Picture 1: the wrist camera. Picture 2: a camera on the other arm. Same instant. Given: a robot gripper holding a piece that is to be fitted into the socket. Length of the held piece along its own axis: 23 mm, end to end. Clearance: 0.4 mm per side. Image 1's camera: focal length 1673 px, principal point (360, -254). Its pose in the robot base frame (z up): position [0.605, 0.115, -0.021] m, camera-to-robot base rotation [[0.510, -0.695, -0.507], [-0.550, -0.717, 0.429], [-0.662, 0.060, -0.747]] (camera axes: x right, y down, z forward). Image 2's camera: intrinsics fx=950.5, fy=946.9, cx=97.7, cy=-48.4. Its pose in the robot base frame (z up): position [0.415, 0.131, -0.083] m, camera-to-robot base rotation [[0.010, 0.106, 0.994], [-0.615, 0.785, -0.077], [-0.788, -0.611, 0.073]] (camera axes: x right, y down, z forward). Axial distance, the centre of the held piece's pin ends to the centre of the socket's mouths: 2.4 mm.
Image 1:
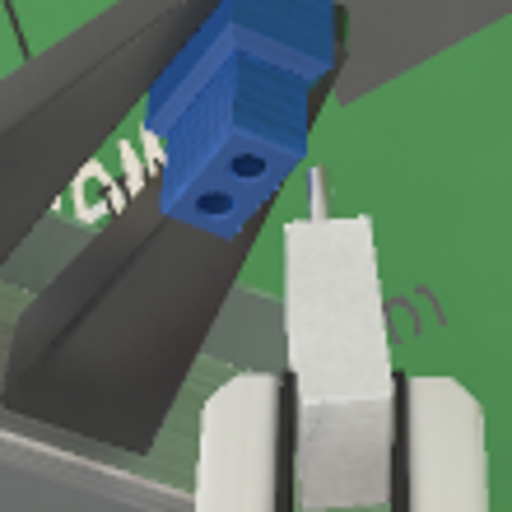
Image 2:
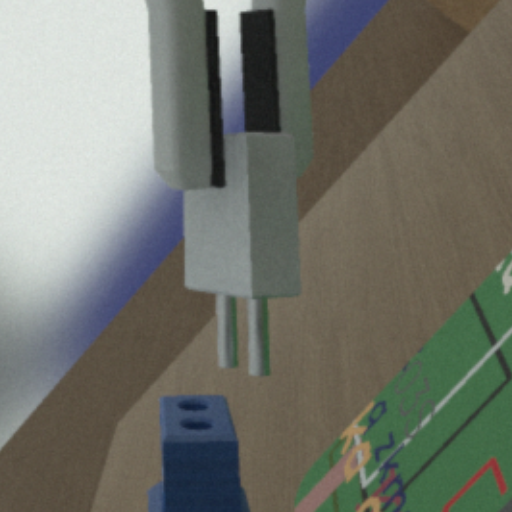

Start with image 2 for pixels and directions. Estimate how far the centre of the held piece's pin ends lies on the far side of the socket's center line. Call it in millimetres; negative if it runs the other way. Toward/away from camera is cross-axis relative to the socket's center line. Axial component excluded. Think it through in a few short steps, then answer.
Image 2: tip at (243, 370), socket at (195, 413)
Image 1: tip at (319, 199), socket at (231, 187)
Let g be the gap along the axis, d the offset away from image 2's camera, and s the offset to the right in image 2
s ≈ 4.8 mm
In image 2 it looks 3.9 mm out along the axis: 0.95 g + 0.31 d - 0.01 s = 3.9
In image 1 it looks 0.6 mm out along the axis: 0.76 g - 0.56 d + 0.34 s = 0.6
Solving: g = 2.5 mm, d = 5.2 mm
Final answer: 5.2

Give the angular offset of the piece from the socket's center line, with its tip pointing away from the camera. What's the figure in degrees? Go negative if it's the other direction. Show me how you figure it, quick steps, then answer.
Tip at (243, 370)
20 mm back along its center line: (237, 164)
If it were straight, that would be at (233, 165)
The difference has a component of 1.9 px away from the camera
At about 0.87 px/mm, that's 1.9 / 0.87 = 2.2 mm
Its tail end leans asin(2.2 / 20) = 6° that way, so its tip points toward the camera
Final answer: -6

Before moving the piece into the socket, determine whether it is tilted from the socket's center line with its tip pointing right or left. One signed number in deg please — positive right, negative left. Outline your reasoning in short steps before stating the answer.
Tip at (243, 370)
20 mm back along its center line: (237, 164)
If it were straight, that would be at (233, 165)
The difference has a component of 4.6 px right
At about 9.77 px/mm, that's 4.6 / 9.77 = 0.5 mm
Its tail end leans asin(0.5 / 20) = 1° that way, so its tip points left
Final answer: -1

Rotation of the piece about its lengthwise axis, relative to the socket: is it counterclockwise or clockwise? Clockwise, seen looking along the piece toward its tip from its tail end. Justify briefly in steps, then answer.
Across its tip, its midline runs from (236, 371) to (251, 369)
Matched to the socket, that would run from (234, 370) to (253, 370)
So it's rolled about 32° counterclockwise
Final answer: Counterclockwise

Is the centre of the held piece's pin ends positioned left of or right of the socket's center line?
Right

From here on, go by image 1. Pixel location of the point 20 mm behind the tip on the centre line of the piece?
(342, 417)

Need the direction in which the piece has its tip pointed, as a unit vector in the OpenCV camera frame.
[-0.10, -0.50, 0.86]

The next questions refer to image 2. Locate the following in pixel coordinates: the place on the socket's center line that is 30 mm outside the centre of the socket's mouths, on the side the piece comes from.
(181, 92)

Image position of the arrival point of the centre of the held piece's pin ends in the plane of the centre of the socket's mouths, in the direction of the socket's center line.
(245, 396)

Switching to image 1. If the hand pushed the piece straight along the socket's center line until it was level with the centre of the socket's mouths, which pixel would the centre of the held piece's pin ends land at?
(319, 174)
